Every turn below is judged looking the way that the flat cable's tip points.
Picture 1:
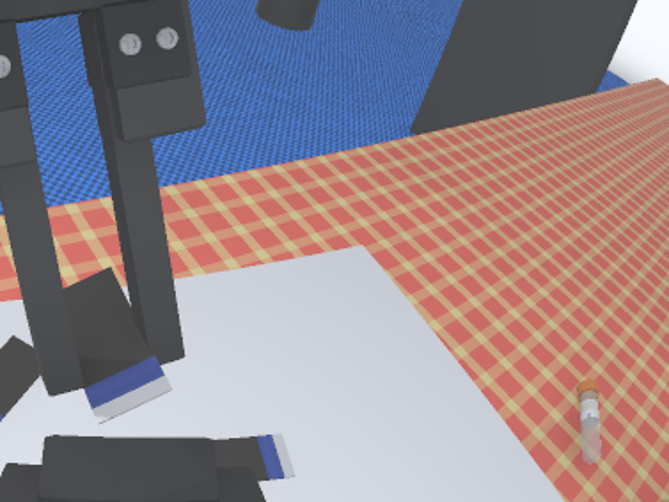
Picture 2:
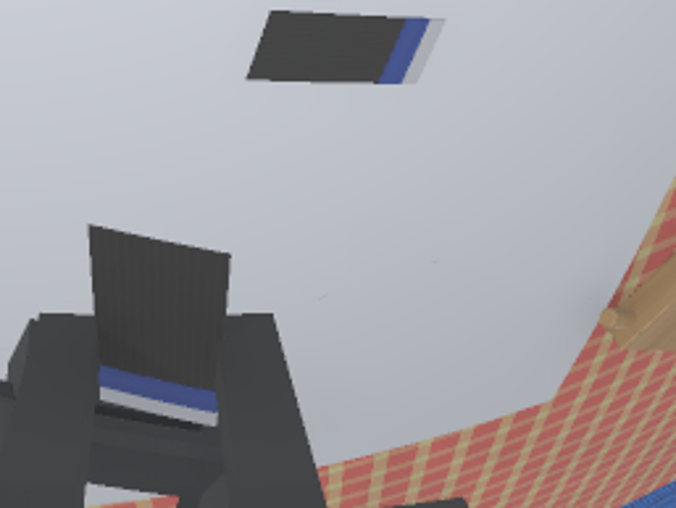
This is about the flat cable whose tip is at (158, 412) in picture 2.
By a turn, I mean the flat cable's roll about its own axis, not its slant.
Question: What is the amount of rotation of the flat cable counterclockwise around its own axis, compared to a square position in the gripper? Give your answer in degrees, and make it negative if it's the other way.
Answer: -16.4

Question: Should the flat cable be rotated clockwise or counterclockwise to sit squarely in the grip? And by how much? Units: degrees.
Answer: counterclockwise, 16.4°
